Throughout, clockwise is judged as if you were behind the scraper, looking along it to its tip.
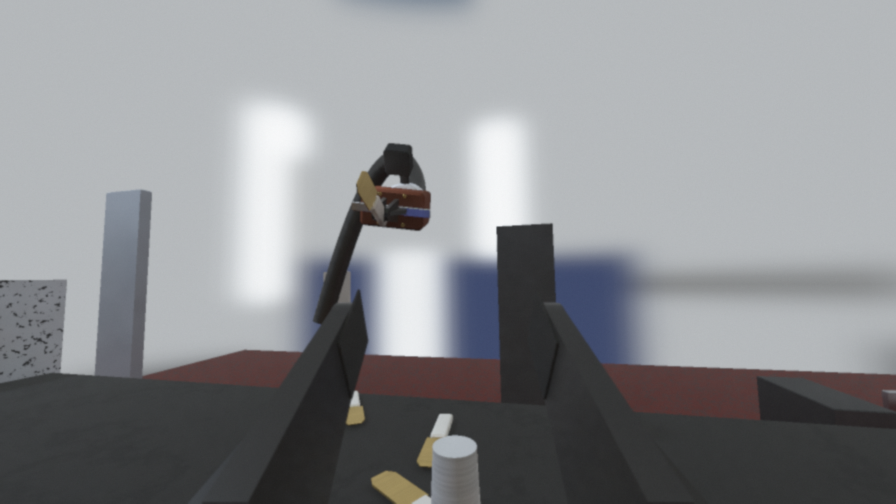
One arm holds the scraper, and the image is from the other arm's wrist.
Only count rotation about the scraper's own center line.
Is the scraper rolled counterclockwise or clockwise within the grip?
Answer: counterclockwise

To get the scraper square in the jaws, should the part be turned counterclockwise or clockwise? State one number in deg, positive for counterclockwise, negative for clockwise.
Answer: -10.2
